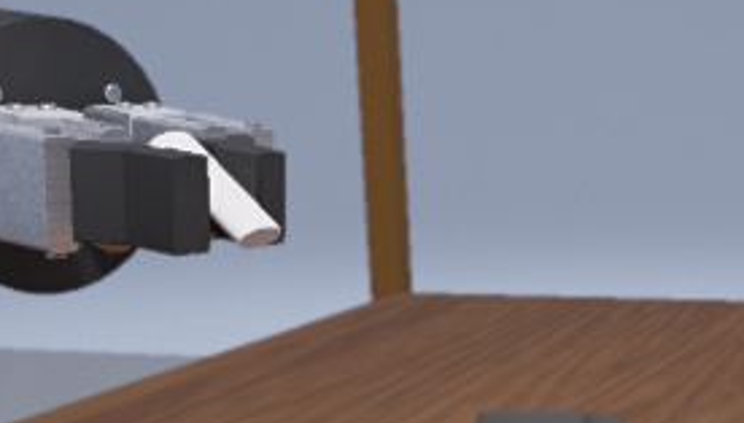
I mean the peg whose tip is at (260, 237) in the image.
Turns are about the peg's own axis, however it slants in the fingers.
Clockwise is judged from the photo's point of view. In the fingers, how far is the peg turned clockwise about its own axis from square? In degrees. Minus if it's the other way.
-5.2
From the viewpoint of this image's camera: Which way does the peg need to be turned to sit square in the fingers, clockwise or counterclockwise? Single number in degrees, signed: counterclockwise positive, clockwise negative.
-5.2
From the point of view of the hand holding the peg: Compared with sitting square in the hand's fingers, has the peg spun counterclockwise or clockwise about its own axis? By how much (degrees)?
5.2 degrees clockwise
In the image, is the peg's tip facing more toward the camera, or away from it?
Toward
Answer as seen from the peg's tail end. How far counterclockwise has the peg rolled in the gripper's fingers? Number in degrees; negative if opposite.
-5.2
